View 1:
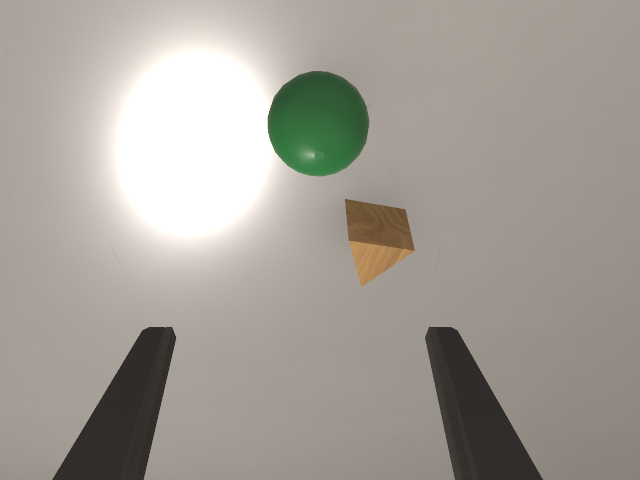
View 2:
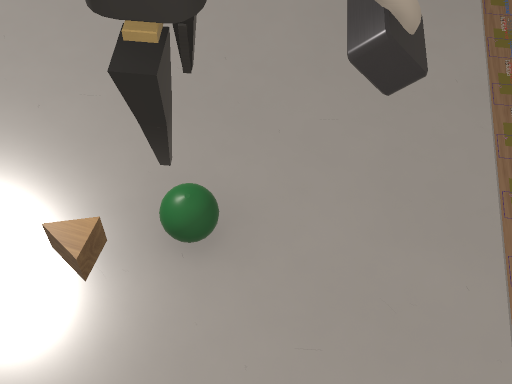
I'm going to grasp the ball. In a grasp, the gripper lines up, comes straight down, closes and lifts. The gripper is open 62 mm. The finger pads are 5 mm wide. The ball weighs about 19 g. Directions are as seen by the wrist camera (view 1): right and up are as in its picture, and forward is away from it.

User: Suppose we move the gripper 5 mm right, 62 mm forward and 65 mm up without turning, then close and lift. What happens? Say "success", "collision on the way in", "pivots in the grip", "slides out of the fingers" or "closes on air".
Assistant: success

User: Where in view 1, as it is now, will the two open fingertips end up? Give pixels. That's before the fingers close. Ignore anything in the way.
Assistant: (240, 128) and (401, 131)

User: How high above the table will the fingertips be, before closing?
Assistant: 22 mm
